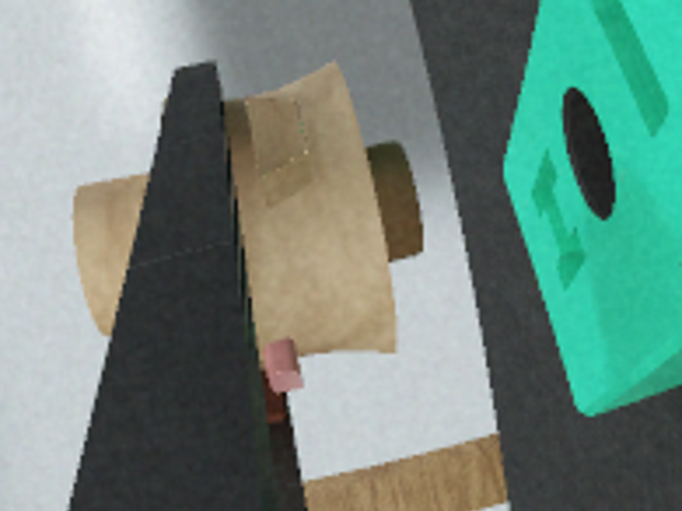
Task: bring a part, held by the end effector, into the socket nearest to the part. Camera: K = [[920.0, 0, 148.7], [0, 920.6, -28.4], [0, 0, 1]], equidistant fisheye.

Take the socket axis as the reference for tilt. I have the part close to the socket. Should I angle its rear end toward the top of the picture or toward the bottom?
Bottom

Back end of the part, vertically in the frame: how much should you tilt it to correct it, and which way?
2°, down

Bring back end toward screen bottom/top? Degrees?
Toward screen bottom, 2°

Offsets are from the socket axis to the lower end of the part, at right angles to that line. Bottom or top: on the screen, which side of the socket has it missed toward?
top
